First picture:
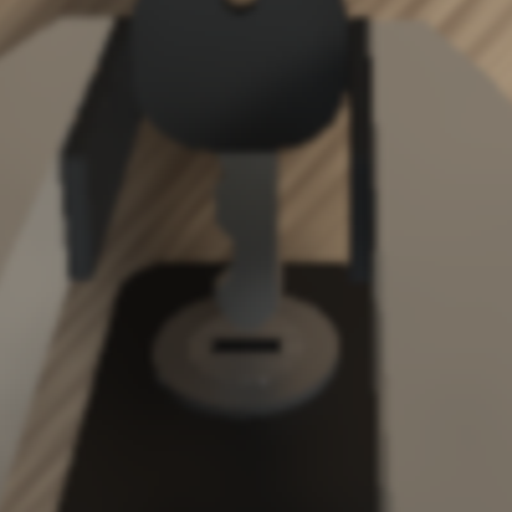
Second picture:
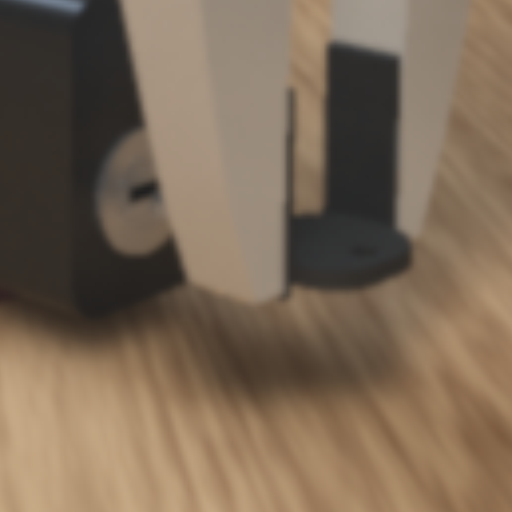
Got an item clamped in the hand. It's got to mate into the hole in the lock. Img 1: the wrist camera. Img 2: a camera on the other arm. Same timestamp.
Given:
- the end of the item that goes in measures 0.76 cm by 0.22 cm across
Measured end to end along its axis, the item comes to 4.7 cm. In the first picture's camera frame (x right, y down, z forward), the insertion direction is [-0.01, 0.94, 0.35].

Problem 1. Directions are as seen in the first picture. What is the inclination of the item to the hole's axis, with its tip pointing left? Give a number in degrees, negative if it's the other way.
0

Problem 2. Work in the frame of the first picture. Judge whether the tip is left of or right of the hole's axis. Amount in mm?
Right, 0.4 mm

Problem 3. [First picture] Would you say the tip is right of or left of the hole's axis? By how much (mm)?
Right, 0.4 mm

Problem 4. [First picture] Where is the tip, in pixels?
[248, 324]

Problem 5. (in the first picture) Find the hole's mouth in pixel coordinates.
[246, 346]

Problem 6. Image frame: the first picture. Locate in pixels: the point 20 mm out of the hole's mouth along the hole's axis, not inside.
[242, 197]

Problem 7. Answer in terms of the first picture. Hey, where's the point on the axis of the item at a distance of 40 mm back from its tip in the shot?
[240, 10]

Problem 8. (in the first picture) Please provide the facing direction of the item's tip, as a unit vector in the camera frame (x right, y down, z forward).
[-0.01, 0.94, 0.35]

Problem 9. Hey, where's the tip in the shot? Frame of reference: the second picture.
[156, 198]

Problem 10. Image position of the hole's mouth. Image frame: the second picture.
[146, 190]

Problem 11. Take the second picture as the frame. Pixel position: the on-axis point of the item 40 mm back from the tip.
[352, 258]

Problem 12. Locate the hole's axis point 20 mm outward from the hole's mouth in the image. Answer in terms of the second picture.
[239, 218]

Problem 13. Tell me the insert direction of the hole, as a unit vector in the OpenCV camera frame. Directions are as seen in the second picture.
[-0.72, -0.13, 0.68]

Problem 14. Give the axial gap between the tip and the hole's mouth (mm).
2.5 mm

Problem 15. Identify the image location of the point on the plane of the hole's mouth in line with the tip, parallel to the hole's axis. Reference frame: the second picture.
[145, 195]

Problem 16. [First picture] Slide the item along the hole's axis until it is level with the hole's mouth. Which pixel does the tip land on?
[249, 342]
